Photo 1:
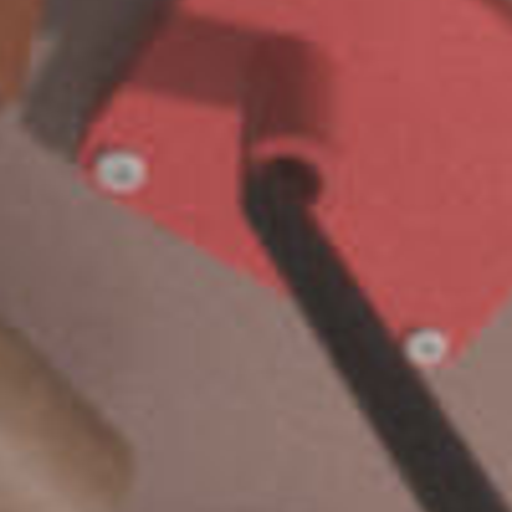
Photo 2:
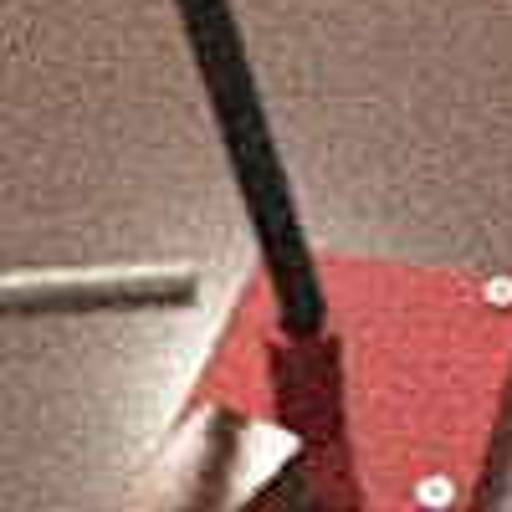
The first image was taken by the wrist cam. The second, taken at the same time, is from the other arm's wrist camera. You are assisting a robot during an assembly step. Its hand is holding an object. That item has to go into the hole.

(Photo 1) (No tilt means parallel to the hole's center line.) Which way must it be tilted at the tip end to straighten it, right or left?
right

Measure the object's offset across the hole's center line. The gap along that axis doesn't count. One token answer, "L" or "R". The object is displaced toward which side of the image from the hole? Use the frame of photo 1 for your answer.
L

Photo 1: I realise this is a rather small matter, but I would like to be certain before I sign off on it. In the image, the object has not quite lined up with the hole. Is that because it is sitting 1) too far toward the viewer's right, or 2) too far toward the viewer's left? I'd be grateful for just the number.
2

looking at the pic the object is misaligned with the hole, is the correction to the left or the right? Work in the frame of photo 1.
to the right

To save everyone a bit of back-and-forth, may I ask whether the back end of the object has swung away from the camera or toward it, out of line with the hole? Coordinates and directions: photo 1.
Toward
